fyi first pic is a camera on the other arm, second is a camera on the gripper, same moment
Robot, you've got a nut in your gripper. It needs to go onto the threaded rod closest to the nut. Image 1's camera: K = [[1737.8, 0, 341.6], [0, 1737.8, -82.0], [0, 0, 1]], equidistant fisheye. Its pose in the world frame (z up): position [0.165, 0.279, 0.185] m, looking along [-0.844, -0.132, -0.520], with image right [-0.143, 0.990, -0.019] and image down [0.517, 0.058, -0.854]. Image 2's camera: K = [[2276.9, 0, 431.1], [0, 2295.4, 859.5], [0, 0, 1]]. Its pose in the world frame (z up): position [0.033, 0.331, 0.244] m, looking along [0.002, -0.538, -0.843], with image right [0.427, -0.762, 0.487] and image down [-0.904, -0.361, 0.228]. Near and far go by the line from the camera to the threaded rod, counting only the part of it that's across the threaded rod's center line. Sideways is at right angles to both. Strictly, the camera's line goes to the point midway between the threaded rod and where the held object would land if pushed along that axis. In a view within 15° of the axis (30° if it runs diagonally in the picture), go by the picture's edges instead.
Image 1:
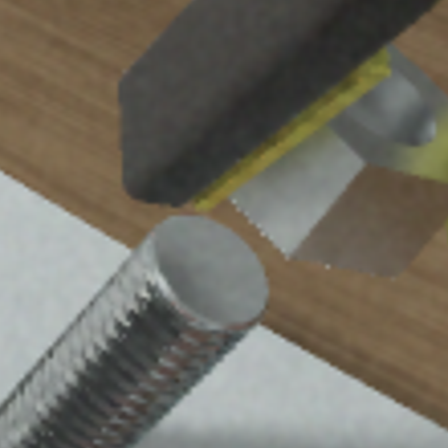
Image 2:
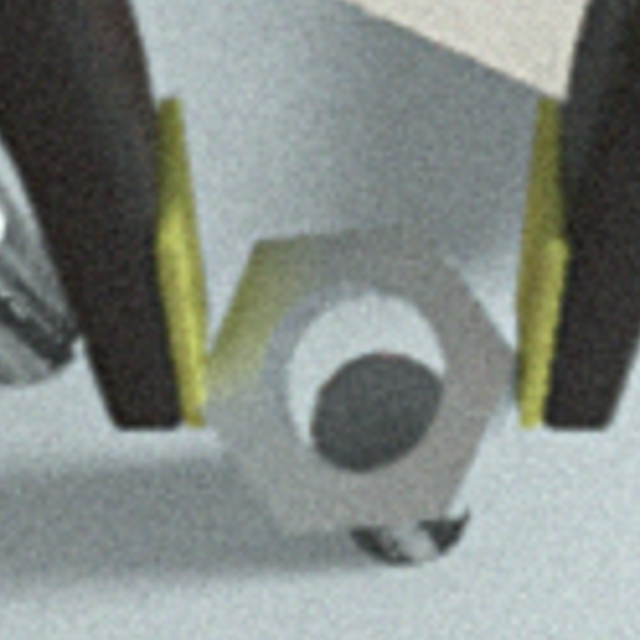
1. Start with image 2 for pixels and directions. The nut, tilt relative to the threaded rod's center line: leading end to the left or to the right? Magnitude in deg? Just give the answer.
Right, 4°
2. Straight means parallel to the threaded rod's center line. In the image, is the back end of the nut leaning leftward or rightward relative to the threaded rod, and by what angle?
Leftward, 4°
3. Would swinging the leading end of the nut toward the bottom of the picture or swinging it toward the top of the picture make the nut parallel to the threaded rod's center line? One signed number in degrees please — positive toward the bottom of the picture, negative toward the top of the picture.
10
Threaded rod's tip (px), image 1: (212, 269)
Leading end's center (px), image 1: (295, 181)
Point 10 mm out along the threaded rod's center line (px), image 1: (276, 199)
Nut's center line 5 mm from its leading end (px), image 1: (331, 136)
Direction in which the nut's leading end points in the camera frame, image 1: [-0.56, 0.75, 0.34]
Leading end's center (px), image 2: (373, 387)
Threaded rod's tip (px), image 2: (384, 426)
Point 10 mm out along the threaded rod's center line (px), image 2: (376, 397)
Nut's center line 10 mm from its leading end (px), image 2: (352, 379)
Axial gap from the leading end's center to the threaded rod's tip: 13 mm
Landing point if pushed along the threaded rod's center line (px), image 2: (383, 424)
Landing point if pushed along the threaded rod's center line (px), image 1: (213, 270)
